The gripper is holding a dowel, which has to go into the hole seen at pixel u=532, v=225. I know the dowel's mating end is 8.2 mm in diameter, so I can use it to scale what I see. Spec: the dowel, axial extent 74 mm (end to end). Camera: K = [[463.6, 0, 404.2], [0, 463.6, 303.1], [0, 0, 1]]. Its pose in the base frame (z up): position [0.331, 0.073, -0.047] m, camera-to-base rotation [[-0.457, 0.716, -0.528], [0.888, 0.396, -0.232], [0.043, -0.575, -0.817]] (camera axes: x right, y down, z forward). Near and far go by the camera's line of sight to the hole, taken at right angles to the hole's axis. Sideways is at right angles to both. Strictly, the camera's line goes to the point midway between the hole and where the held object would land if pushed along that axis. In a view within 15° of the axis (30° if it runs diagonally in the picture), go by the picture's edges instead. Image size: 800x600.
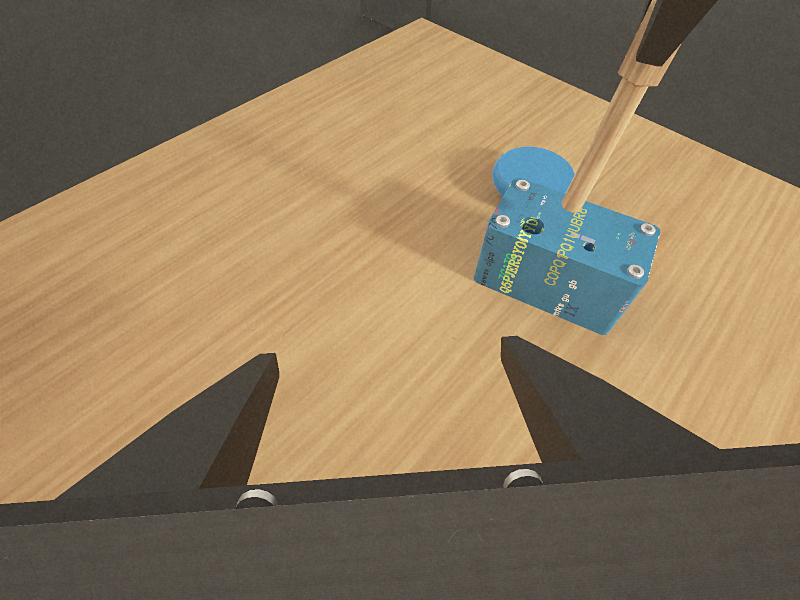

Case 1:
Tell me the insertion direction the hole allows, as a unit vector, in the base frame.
[0.00, 0.00, -1.00]
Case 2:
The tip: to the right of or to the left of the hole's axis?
right
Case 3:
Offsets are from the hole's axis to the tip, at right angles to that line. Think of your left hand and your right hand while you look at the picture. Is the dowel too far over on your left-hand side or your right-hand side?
It's too far over on the right-hand side.
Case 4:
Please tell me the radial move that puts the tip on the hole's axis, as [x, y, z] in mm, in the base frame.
[3.6, -11.3, 0.0]
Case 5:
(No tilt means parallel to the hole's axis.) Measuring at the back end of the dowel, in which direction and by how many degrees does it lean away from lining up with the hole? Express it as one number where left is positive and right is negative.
-3°
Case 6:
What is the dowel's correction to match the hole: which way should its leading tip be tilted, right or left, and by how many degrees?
Right, 3 degrees
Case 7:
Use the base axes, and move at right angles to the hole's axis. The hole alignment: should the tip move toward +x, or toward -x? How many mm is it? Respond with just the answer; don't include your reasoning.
+x, 4 mm
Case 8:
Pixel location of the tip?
x=571, y=205
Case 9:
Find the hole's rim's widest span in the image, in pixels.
25 px
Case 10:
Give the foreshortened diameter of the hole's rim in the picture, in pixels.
17 px
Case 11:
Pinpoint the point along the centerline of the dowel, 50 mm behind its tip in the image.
x=630, y=90
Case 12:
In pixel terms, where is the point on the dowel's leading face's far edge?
x=573, y=200
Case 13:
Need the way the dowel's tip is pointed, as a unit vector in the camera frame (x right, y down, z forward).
[-0.08, 0.55, 0.83]
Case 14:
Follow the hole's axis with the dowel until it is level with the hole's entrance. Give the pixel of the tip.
x=560, y=229
